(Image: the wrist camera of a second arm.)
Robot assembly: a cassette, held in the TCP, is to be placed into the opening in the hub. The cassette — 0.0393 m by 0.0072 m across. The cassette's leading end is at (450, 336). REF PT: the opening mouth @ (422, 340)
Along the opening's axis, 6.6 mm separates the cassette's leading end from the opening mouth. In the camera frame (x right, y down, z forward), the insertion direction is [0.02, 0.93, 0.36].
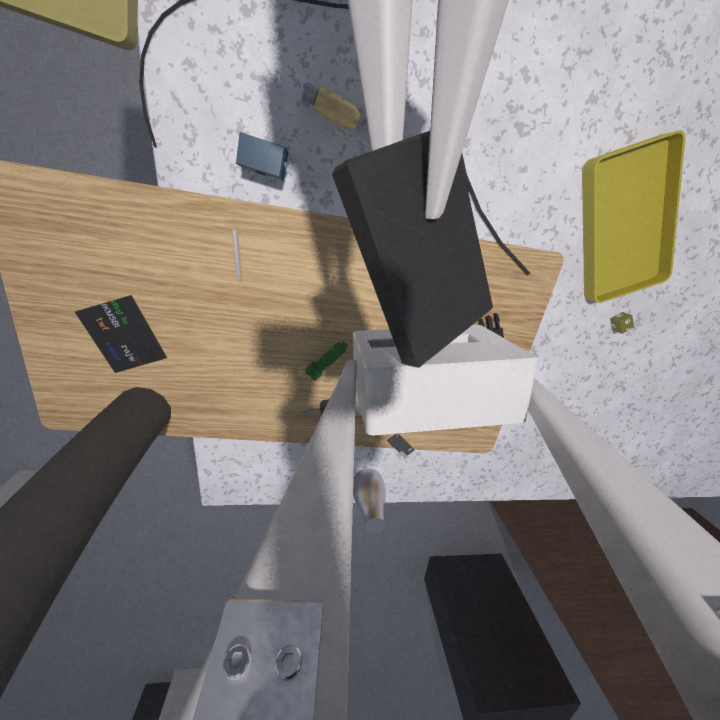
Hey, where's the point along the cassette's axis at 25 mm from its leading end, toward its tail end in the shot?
(430, 265)
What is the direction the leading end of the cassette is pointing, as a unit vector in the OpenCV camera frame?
[0.36, 0.84, 0.41]
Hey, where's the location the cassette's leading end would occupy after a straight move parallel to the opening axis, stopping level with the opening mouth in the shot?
(449, 355)
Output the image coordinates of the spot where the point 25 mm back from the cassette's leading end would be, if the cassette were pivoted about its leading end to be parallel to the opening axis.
(457, 258)
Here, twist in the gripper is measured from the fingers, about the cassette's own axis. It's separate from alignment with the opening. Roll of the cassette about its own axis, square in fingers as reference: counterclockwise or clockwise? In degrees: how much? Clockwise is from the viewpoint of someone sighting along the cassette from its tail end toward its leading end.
8° clockwise
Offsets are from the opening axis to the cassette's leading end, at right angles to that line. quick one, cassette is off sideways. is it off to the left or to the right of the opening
to the right
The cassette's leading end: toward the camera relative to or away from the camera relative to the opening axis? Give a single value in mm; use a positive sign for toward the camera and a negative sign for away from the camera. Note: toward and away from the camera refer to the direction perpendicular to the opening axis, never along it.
+14.8
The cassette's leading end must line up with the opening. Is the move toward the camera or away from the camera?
Away
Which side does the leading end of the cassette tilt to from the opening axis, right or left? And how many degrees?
18° right
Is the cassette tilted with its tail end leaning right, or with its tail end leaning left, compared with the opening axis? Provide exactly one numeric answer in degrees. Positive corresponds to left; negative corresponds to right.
+18
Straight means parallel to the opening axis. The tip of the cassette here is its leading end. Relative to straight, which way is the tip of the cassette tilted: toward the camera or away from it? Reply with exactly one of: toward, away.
away
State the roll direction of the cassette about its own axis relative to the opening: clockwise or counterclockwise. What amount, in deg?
30° counterclockwise
